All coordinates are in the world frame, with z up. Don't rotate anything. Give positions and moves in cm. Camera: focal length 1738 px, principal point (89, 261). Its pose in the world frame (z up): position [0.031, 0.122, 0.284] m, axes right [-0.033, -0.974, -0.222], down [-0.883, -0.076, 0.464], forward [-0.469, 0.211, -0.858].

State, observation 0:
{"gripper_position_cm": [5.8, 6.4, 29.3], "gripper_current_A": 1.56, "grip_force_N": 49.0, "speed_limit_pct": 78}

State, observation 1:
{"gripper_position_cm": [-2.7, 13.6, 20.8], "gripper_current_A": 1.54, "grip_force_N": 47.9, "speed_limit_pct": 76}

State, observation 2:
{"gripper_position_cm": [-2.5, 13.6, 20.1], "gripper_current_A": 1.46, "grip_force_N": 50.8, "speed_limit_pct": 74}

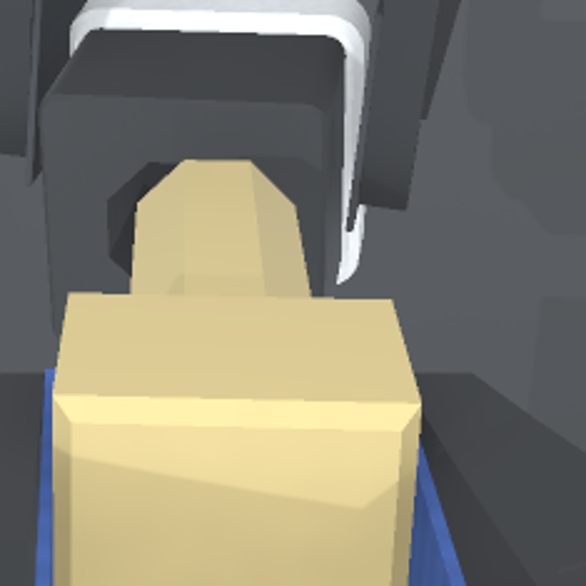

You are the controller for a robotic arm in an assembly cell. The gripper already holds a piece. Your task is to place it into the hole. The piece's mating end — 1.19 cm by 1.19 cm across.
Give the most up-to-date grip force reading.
50.8 N
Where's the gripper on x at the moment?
-2.5
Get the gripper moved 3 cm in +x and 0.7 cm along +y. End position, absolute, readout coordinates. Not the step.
[0.5, 14.3, 20.1]
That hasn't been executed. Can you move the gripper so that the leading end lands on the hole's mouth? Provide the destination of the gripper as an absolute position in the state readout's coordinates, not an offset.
[-3.0, 14.0, 19.2]
